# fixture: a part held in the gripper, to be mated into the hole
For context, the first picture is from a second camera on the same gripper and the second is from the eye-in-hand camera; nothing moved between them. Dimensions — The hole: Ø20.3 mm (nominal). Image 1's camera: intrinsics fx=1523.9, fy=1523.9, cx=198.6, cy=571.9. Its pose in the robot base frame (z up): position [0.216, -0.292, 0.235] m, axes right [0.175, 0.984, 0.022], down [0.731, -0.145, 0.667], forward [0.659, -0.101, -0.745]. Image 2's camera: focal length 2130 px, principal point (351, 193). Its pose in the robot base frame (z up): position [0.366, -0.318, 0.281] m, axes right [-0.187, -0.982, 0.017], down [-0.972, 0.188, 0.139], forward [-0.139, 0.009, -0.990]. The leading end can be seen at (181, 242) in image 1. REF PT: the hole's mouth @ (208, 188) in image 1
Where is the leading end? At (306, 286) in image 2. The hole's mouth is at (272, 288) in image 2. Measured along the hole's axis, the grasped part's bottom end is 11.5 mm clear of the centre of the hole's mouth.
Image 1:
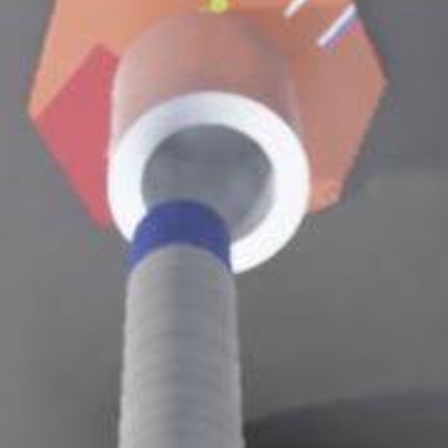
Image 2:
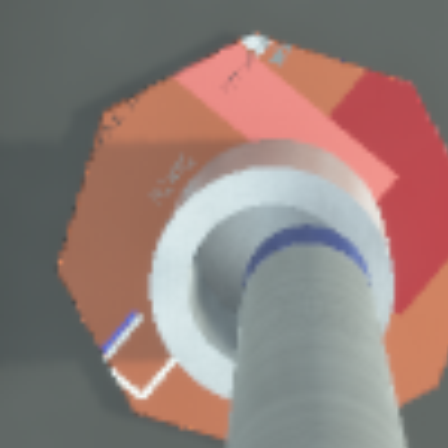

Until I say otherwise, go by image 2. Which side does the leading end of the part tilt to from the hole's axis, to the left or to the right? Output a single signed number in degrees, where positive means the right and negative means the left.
-1
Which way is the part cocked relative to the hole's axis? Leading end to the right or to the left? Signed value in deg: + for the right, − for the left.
-1
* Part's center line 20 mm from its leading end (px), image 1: (181, 318)
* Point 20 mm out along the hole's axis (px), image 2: (268, 321)
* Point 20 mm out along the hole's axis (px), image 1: (212, 258)
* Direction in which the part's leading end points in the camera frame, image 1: [-0.01, -0.66, 0.75]
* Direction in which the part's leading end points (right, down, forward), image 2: [-0.03, -0.14, 0.99]
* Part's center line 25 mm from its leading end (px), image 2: (309, 331)
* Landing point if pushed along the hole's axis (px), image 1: (180, 202)
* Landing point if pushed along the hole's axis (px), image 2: (307, 268)
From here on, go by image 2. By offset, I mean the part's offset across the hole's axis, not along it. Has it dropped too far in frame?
No
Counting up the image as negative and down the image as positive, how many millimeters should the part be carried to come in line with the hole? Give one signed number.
+2.4 mm
